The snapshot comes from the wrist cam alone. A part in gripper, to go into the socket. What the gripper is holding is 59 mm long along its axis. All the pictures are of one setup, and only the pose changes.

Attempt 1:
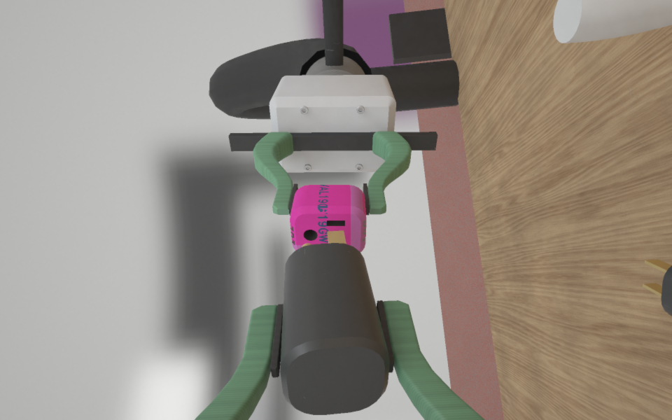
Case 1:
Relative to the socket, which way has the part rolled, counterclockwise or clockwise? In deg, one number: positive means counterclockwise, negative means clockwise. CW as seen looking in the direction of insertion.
0.0
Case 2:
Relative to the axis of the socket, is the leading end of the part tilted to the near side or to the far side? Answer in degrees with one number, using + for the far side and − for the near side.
5.0
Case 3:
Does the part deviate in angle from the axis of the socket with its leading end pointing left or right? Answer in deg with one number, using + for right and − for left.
-6.0
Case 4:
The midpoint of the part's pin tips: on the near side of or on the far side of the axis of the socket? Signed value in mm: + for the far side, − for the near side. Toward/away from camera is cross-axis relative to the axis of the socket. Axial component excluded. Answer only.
-4.9

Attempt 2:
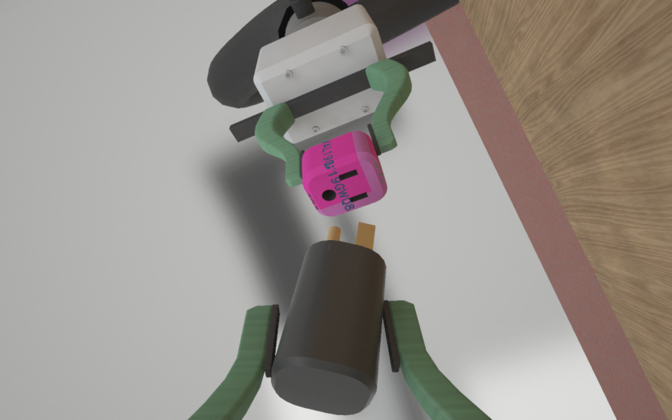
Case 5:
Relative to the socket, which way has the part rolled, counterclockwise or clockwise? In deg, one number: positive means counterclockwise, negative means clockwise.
-30.3
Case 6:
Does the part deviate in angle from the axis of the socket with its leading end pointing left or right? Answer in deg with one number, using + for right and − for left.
13.6
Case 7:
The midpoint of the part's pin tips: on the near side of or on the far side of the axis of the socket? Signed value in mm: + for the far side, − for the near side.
4.6

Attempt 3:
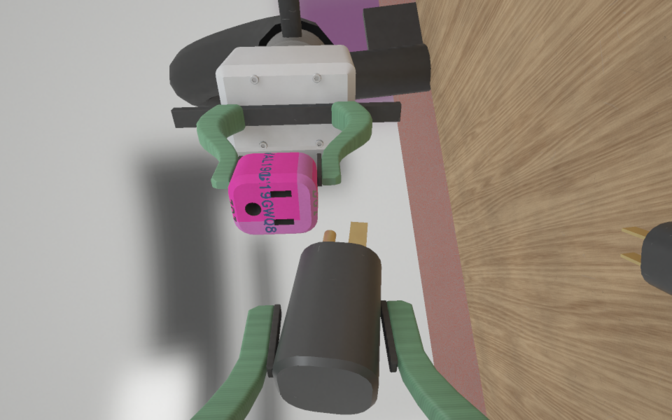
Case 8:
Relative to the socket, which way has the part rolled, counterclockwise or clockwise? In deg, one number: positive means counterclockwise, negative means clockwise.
0.0
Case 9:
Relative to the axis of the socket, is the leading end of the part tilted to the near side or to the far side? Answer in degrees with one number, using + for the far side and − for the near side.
-6.2
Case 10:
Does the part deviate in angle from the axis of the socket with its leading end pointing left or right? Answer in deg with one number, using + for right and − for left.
8.0
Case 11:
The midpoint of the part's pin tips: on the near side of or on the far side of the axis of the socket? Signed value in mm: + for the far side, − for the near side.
7.7

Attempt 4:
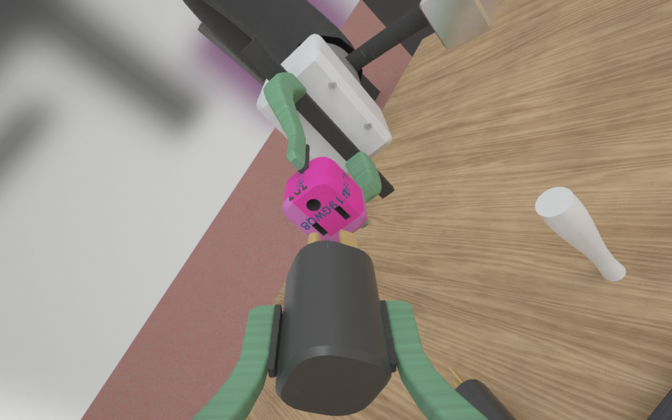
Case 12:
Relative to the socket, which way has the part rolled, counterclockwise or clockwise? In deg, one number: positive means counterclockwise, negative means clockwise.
26.7
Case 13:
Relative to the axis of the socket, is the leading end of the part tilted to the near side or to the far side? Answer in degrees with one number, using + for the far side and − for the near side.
0.0
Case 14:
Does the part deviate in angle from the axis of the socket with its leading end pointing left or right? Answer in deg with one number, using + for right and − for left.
0.0
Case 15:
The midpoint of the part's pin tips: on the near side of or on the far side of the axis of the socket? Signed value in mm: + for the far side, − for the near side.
2.2

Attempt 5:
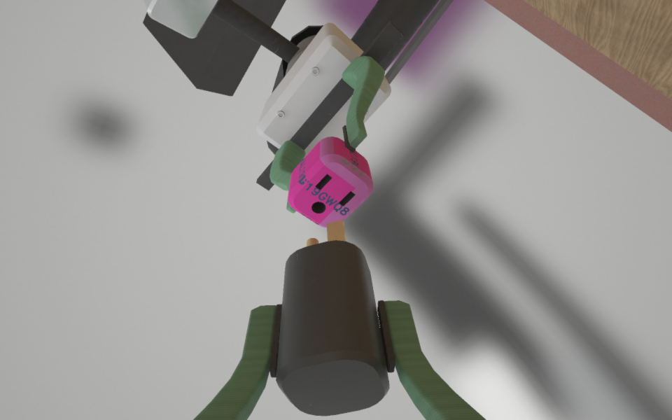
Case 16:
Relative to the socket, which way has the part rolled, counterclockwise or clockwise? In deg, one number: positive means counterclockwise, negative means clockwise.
-33.0
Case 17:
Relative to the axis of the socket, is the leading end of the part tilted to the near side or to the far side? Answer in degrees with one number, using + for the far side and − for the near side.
-2.4
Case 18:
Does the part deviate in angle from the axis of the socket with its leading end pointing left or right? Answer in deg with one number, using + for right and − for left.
-0.9
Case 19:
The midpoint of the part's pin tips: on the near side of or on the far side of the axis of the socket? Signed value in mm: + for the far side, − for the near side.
6.1

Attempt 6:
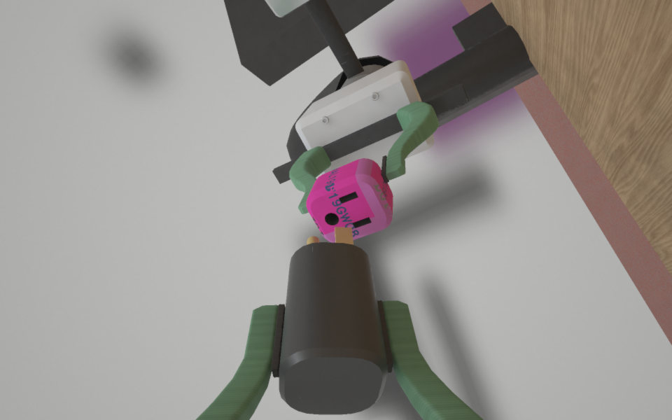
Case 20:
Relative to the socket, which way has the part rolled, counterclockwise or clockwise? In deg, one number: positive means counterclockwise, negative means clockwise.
-32.2
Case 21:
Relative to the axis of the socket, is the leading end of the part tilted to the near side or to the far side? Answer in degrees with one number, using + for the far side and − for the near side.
-2.8
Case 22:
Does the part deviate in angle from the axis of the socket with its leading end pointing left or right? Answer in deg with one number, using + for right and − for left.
-11.5
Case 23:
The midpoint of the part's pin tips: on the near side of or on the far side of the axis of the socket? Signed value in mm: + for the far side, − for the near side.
5.0

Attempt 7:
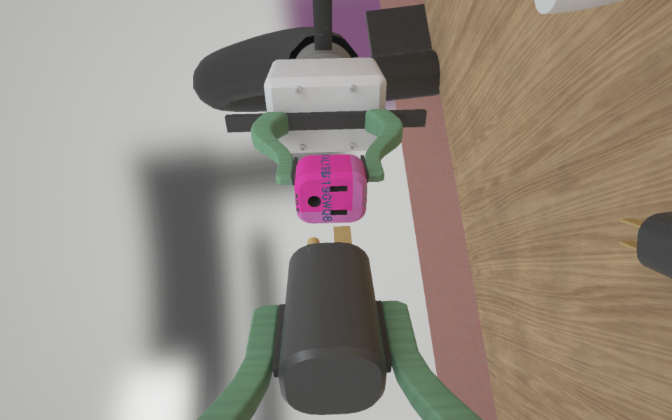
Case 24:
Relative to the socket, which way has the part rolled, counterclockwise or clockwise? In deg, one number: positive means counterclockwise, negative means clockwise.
0.0
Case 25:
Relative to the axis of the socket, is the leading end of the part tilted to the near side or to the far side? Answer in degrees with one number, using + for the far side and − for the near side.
0.0
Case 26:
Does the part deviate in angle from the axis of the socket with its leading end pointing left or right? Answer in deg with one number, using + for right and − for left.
0.0
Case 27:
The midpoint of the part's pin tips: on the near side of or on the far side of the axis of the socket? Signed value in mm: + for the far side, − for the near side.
0.0

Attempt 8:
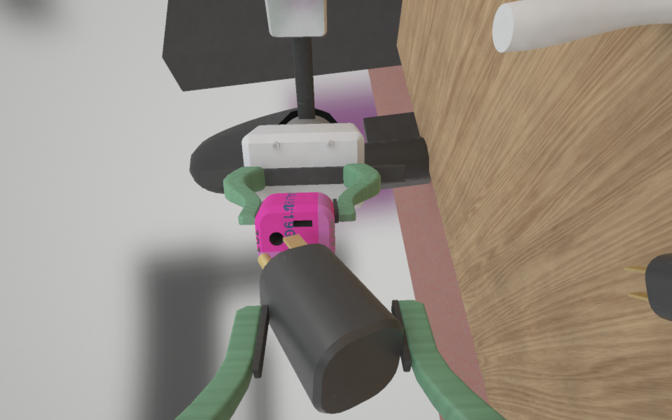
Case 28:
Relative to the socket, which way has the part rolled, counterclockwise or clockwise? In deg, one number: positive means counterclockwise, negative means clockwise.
-2.3
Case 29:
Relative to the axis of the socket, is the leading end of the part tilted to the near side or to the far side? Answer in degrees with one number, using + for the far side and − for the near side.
-1.7
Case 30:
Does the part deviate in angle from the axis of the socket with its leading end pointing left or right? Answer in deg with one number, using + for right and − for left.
-29.1
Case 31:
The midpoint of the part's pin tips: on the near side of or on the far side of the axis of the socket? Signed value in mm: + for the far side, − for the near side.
2.6
